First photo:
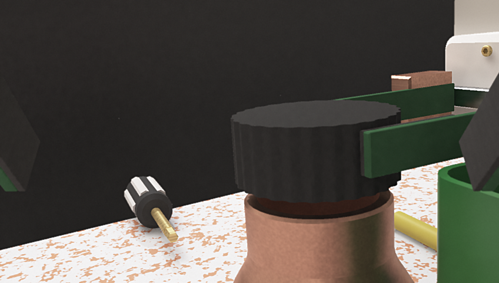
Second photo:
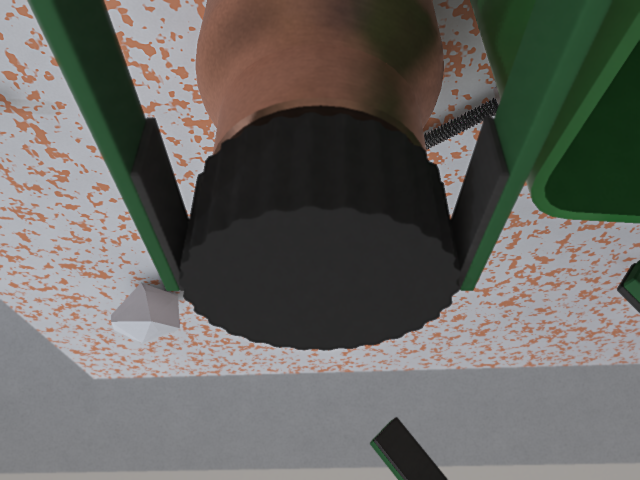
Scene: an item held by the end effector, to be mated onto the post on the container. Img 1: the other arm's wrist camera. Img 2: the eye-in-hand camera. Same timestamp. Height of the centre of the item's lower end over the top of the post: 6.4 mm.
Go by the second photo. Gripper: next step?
It's lined up and straight, so slide it straight on.

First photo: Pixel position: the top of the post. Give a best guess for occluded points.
(317, 193)

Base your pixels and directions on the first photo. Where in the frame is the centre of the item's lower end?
(316, 176)

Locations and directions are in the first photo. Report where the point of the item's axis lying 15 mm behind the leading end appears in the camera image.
(314, 134)

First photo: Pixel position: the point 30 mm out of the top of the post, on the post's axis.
(313, 109)

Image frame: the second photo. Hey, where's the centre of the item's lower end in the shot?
(319, 208)

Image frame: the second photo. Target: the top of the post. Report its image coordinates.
(319, 188)

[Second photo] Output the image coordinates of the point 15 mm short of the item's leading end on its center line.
(319, 262)

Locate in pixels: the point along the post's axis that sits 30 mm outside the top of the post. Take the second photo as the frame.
(319, 297)

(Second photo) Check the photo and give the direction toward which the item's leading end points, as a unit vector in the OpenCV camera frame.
[0.00, -0.81, 0.58]

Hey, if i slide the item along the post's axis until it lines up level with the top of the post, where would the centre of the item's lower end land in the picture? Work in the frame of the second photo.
(319, 187)

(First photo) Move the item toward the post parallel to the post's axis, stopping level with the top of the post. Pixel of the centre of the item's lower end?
(317, 193)

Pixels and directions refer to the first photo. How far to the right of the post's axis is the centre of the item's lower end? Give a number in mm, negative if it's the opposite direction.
0.1
